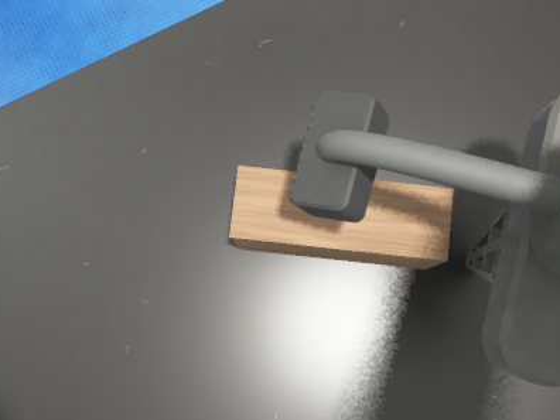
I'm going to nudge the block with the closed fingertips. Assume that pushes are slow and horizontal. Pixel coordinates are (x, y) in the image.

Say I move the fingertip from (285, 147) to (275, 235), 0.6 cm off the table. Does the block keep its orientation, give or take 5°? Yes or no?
No
